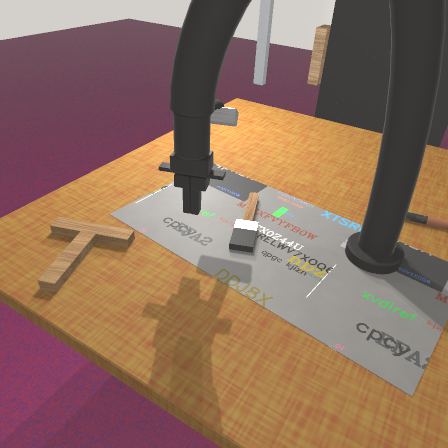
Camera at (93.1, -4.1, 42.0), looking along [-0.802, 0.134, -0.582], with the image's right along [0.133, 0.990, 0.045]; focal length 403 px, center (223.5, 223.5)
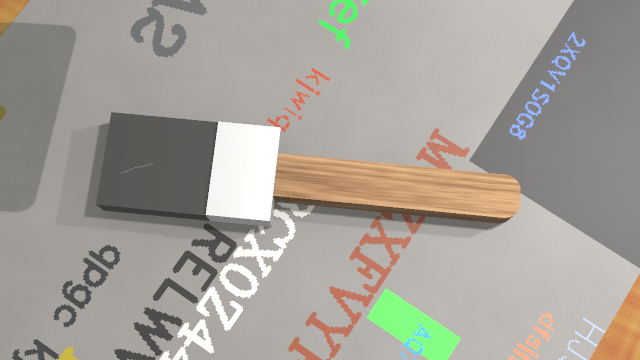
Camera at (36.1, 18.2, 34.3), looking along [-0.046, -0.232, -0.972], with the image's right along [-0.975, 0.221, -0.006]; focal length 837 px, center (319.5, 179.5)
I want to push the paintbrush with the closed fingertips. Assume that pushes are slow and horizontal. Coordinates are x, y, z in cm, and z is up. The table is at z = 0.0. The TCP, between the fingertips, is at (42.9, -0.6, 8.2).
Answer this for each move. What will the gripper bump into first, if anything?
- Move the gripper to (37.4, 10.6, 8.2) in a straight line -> Nothing
